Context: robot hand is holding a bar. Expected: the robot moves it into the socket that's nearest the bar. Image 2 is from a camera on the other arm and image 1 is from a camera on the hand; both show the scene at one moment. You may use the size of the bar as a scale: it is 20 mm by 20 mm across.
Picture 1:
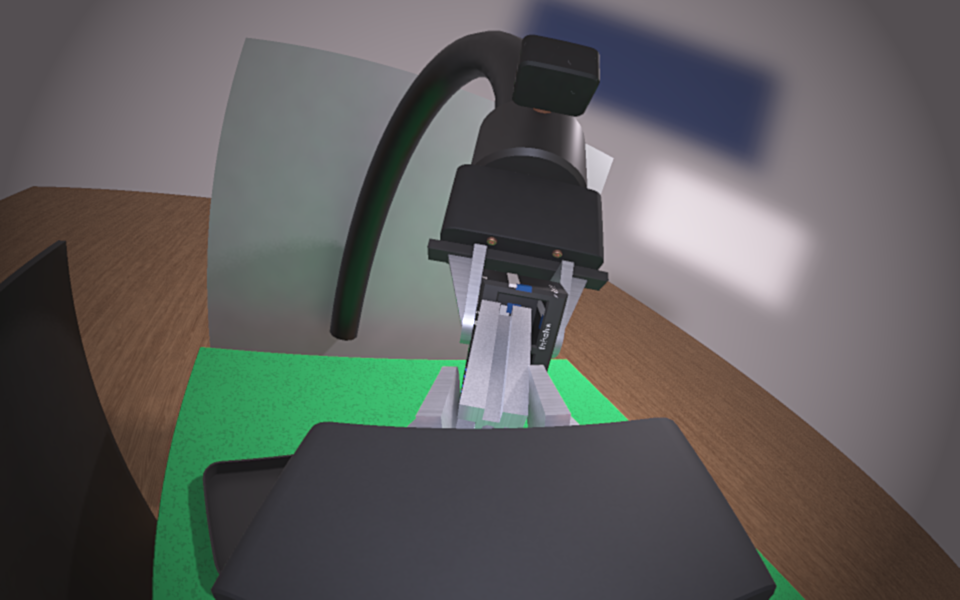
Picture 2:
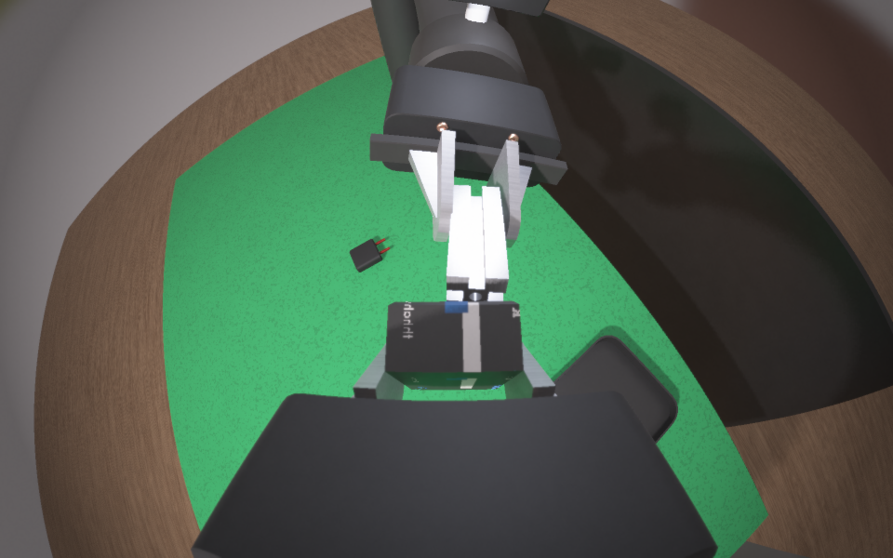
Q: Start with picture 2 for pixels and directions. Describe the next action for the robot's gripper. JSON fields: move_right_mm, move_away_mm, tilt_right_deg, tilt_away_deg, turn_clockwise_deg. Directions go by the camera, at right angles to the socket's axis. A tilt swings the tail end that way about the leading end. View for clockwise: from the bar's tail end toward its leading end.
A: {"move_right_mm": -7.2, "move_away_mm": -0.2, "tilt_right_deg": -2, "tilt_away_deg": -18, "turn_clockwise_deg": 1}
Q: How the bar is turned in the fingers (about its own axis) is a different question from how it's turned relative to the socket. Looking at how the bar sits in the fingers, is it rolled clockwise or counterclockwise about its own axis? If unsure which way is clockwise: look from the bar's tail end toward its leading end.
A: clockwise
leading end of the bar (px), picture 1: (502, 323)
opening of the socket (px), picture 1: (518, 320)
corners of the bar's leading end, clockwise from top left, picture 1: (482, 299), (531, 308), (521, 345), (476, 337)
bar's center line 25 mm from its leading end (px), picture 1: (497, 365)
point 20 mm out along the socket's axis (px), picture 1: (522, 339)
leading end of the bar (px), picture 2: (475, 296)
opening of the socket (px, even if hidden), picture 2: (454, 315)
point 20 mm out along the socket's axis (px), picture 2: (454, 261)
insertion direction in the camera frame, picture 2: [0.00, 0.92, -0.40]
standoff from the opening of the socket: 6.5 mm
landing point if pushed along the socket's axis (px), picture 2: (476, 315)
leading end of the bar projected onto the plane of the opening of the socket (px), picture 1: (502, 318)
